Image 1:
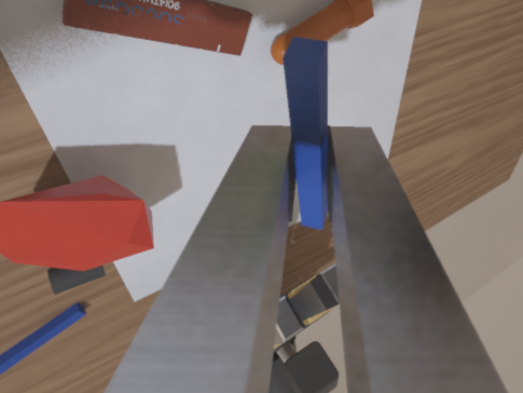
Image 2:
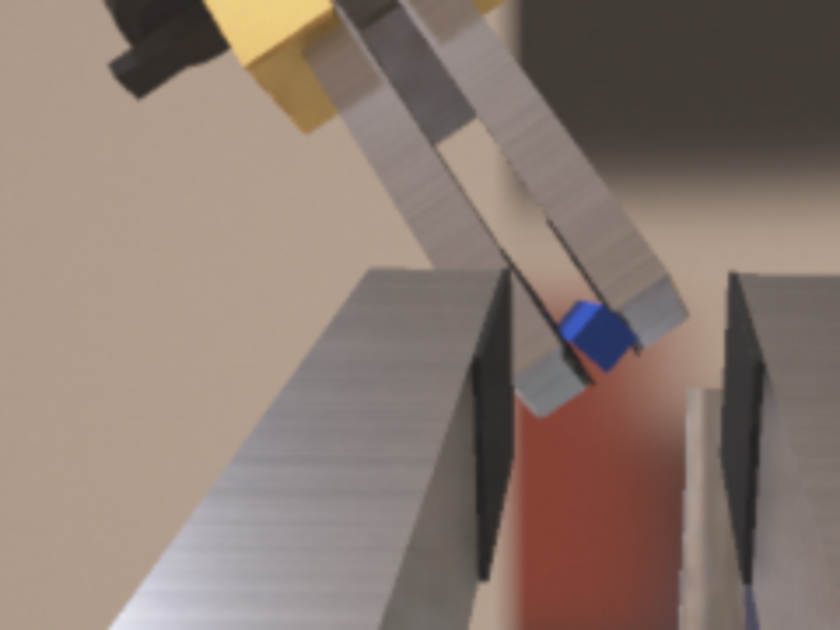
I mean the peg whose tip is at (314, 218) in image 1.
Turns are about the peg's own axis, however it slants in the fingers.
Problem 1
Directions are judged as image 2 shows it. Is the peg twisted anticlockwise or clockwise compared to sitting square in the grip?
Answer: anticlockwise
